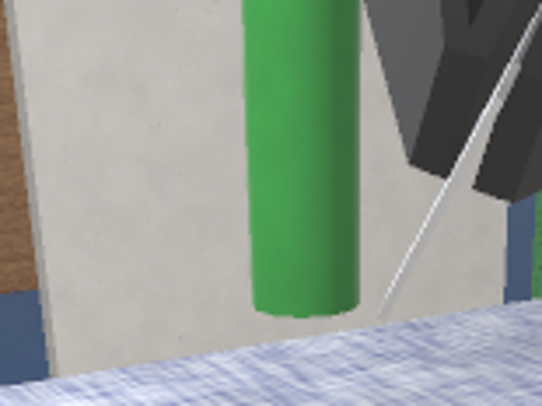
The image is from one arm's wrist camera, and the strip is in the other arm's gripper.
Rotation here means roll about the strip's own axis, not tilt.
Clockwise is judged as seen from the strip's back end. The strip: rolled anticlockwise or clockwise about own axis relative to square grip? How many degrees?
10° anticlockwise
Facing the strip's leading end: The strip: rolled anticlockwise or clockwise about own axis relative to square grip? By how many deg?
10° clockwise
